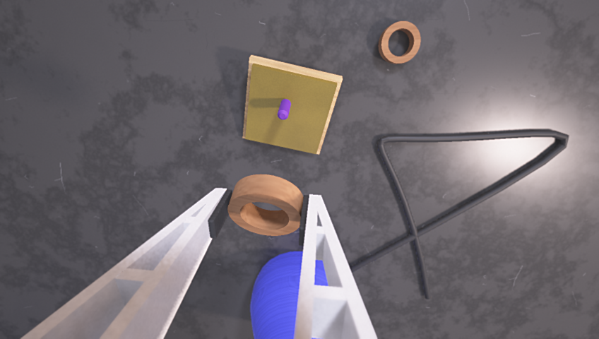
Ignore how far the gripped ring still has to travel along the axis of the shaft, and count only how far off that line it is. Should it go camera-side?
No.
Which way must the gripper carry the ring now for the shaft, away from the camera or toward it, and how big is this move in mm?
Away from the camera, 15.1 mm.
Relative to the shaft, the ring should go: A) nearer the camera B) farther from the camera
B
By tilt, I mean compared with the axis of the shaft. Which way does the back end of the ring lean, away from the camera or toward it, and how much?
Away from the camera, 8 degrees.
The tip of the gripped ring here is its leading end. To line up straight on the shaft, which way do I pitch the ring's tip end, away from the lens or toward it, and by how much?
Away from the lens, 8°
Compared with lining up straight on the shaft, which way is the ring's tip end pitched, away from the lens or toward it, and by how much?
Toward the lens, 8°
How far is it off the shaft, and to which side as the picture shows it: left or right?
3.1 mm to the right
